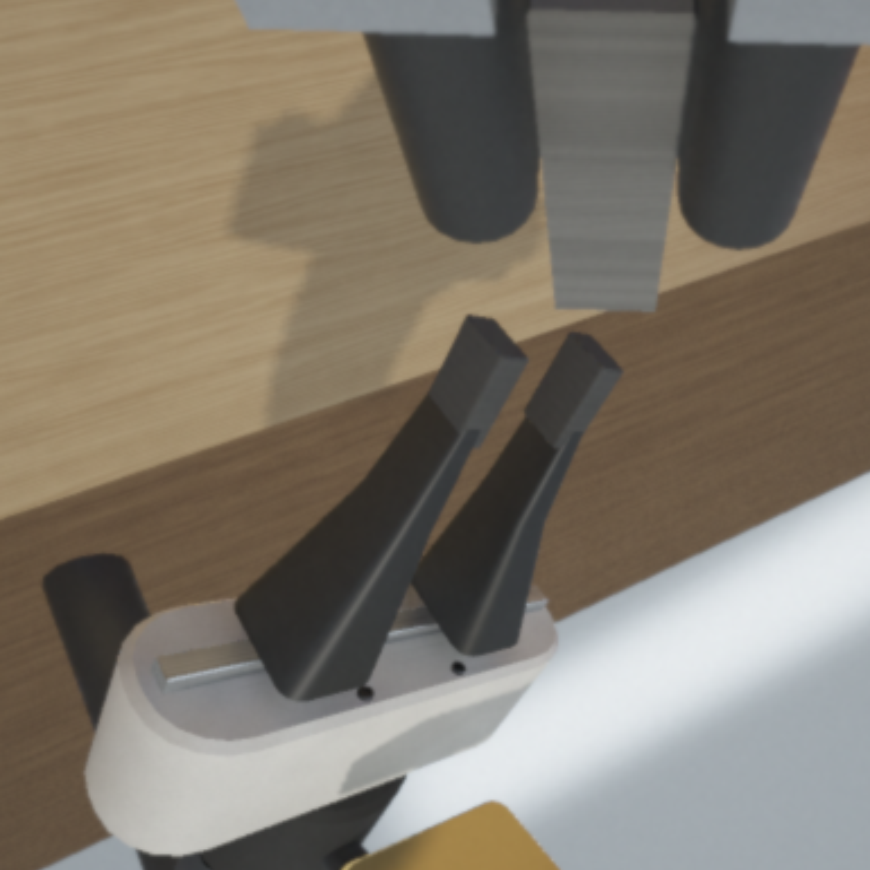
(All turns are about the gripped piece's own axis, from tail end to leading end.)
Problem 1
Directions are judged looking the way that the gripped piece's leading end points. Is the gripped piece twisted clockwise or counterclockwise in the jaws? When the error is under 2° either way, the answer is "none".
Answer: none
